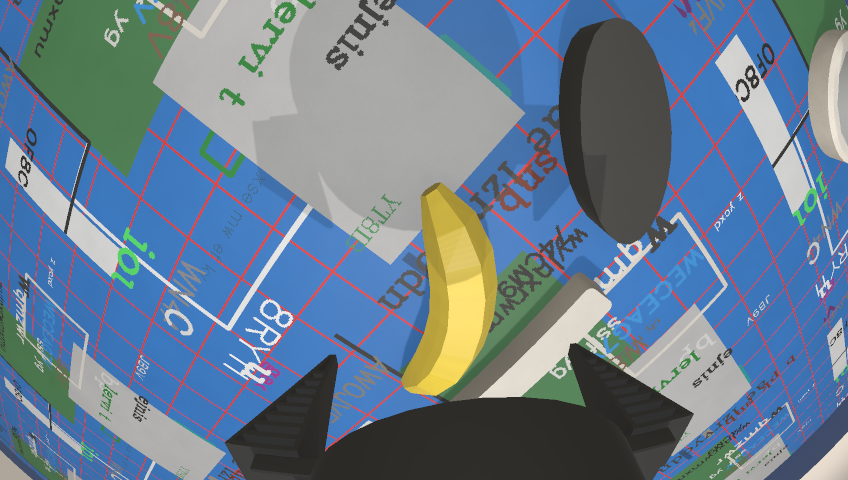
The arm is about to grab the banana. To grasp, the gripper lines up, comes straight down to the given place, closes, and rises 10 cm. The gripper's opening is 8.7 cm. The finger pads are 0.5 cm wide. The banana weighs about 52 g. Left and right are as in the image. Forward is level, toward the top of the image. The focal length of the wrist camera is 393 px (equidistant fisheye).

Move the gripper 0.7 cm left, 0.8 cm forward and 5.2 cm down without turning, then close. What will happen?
It's held firmly, and lifts cleanly.

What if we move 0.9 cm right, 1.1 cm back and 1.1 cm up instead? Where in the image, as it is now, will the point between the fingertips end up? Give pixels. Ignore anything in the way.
(480, 399)

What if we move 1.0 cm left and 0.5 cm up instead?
(429, 366)

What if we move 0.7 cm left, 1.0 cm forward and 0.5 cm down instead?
(435, 329)

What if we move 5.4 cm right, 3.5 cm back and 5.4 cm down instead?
(543, 339)

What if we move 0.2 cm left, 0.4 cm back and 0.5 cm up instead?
(450, 374)

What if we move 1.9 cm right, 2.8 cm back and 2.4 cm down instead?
(490, 370)

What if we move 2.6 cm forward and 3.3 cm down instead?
(451, 254)
